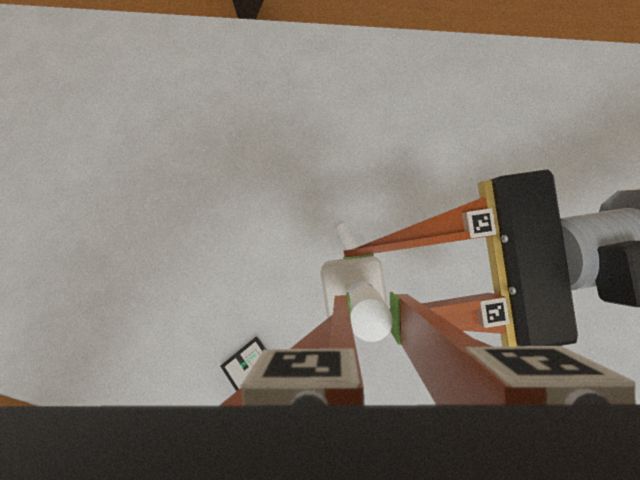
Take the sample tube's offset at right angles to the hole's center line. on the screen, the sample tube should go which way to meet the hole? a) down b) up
a
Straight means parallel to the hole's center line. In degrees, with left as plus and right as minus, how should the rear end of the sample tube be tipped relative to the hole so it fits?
-2°
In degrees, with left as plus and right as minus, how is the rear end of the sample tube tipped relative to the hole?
+2°
